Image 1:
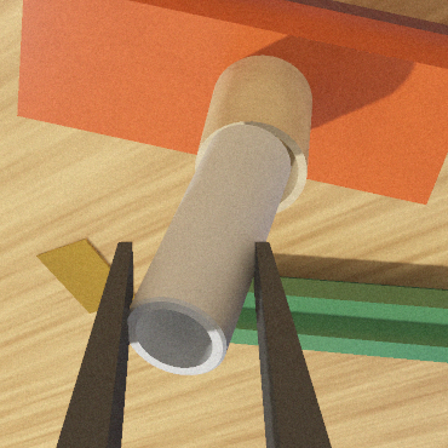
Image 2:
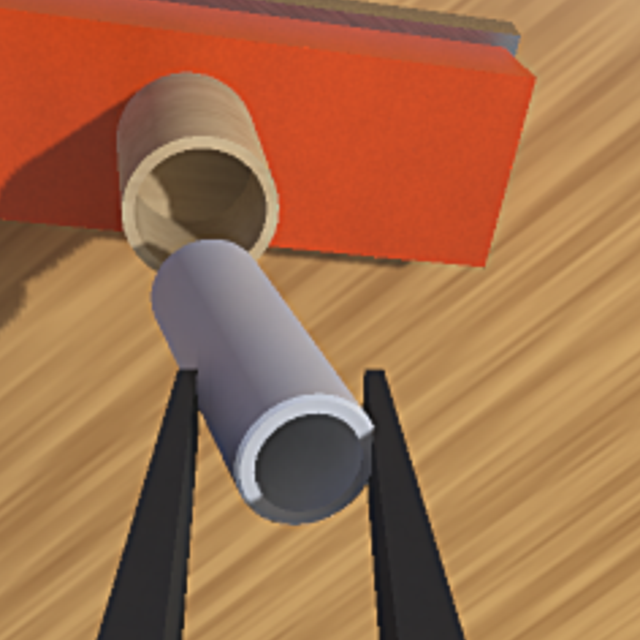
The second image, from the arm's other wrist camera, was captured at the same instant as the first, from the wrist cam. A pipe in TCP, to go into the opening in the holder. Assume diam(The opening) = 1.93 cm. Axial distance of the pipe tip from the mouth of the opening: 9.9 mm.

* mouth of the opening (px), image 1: (250, 171)
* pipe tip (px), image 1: (248, 161)
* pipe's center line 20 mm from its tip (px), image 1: (221, 225)
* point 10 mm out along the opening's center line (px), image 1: (246, 198)
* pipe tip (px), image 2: (207, 294)
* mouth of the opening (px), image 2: (200, 212)
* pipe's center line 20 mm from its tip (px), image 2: (243, 353)
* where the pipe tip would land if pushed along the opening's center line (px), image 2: (201, 264)
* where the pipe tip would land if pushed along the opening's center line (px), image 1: (252, 135)
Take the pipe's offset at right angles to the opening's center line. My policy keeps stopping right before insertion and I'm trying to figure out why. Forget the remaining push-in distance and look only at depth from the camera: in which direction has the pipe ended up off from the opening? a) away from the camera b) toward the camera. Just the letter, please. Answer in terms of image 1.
b
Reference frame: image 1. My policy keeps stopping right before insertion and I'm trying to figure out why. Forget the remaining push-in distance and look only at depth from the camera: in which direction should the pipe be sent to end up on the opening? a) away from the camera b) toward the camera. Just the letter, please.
a
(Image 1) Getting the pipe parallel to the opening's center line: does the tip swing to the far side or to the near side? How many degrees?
4° to the far side
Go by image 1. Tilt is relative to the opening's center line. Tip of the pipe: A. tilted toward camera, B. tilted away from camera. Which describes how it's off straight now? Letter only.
A
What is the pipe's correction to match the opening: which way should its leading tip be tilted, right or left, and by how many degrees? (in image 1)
Left, 8 degrees
